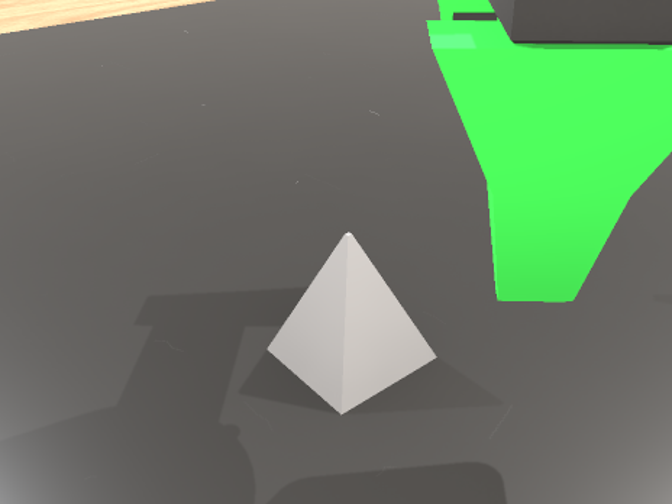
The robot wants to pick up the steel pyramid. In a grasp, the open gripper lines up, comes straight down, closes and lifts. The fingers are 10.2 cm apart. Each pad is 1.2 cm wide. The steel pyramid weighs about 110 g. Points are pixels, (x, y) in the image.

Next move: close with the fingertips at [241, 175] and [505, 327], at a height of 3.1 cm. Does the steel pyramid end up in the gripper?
Yes.
